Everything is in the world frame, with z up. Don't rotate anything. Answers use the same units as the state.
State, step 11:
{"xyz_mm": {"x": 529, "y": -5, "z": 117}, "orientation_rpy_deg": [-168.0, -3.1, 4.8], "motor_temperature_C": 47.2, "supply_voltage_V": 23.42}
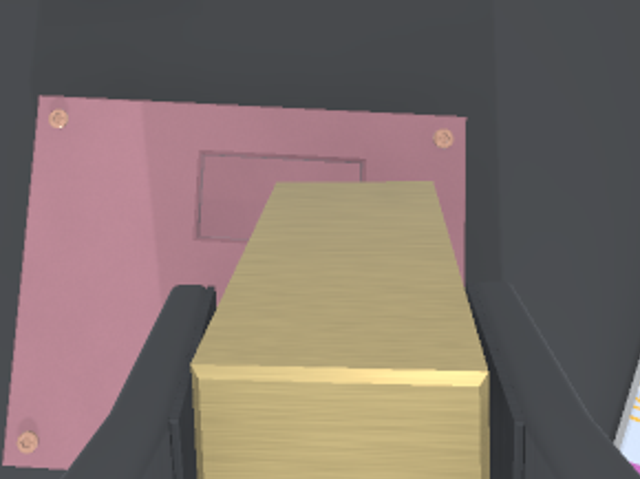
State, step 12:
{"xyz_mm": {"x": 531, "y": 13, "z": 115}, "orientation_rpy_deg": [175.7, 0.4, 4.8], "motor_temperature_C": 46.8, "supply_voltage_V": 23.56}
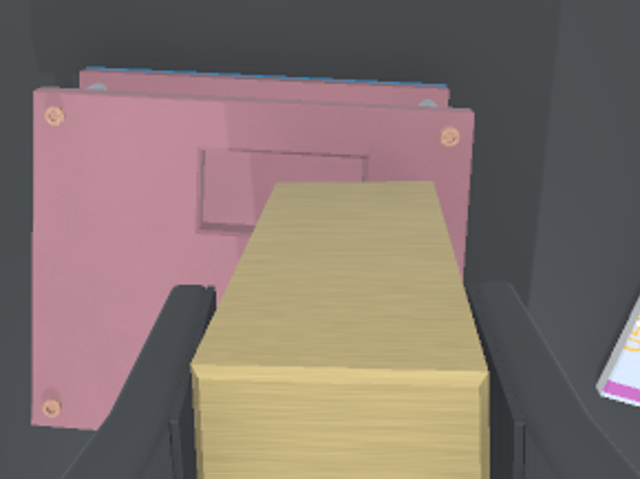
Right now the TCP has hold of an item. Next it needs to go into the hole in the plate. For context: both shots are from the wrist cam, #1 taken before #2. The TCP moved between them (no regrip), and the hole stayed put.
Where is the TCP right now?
{"x": 531, "y": 13, "z": 115}
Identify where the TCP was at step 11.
{"x": 529, "y": -5, "z": 117}
